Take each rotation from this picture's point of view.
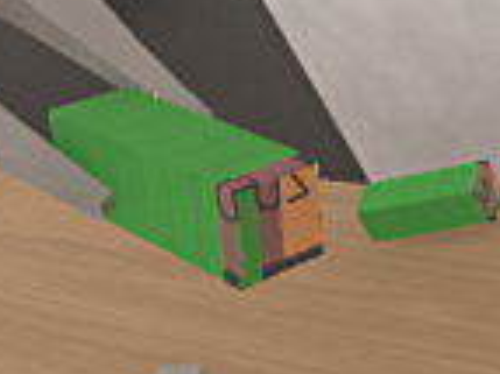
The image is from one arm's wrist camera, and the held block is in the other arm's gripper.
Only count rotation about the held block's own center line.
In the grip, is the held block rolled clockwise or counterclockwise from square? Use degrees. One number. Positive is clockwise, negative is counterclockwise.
19
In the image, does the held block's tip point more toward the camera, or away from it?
Toward
